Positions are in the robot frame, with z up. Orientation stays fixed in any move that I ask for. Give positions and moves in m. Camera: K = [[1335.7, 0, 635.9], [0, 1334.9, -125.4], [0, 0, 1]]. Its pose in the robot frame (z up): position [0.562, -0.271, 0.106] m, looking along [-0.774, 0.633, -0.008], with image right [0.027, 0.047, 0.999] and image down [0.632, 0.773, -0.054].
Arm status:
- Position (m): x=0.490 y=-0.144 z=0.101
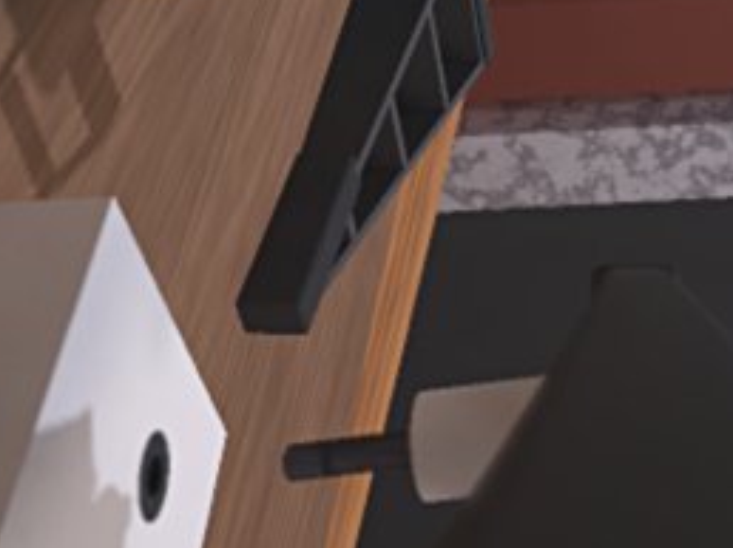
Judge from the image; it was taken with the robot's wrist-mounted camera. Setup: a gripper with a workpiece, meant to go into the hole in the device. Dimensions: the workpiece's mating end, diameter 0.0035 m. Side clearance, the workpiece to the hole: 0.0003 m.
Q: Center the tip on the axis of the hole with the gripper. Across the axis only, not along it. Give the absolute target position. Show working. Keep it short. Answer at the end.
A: Now at x=0.490 y=-0.144 z=0.101
Move by x=-0.001 y=0.003 z=0.000
x: 0.490 - 0.001 = 0.489
y: -0.144 + 0.003 = -0.141
z: 0.101 + 0.000 = 0.101
=> x=0.489 y=-0.141 z=0.101
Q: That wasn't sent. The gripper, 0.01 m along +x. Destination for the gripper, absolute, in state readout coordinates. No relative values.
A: x=0.500 y=-0.144 z=0.101
